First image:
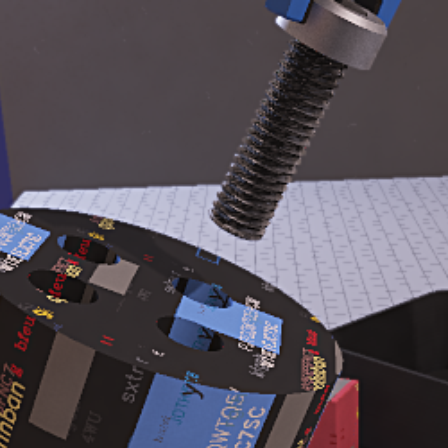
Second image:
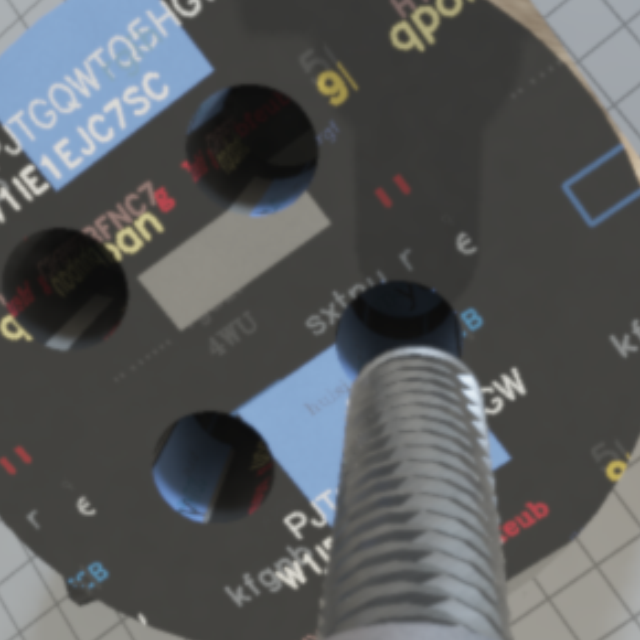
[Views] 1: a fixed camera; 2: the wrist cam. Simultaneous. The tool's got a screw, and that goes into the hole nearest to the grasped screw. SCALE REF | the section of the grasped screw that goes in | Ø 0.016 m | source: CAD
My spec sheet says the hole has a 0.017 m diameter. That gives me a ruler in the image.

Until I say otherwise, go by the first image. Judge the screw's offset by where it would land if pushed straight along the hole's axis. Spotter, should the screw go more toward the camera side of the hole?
Yes
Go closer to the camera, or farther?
Closer.
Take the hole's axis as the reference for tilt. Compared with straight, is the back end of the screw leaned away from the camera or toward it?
Toward the camera
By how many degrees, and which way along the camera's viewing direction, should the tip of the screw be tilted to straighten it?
4° toward the camera
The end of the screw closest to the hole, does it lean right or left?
It leans left.
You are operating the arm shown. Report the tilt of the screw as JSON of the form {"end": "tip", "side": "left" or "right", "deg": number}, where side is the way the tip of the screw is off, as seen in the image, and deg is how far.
{"end": "tip", "side": "left", "deg": 5}
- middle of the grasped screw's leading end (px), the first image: (235, 226)
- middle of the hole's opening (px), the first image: (202, 292)
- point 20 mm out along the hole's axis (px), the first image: (228, 223)
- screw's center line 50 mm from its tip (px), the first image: (323, 43)
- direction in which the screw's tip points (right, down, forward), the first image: [-0.43, 0.78, 0.46]
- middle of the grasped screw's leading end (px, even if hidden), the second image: (416, 405)
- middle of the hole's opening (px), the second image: (399, 341)
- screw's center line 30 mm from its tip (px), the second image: (414, 578)
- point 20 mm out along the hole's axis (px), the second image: (395, 402)
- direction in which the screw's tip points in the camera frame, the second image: [0.04, -0.35, 0.94]
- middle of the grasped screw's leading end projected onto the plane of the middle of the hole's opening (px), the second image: (417, 345)
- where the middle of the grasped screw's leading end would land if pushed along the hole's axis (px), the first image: (209, 293)
